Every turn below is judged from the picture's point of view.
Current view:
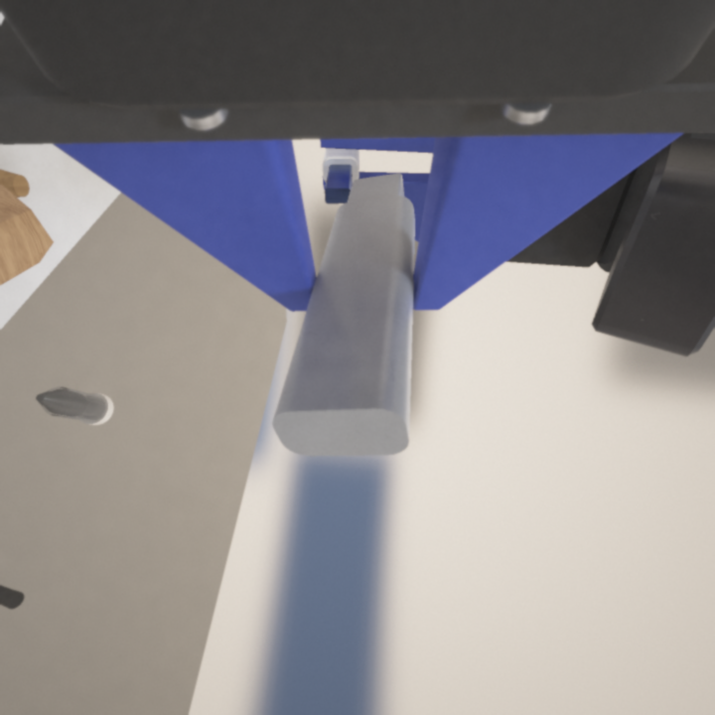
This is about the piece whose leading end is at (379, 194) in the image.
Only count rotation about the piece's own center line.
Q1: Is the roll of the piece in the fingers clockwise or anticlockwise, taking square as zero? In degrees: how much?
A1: anticlockwise, 10°
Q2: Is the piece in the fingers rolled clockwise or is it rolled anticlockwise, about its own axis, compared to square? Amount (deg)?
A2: anticlockwise, 10°
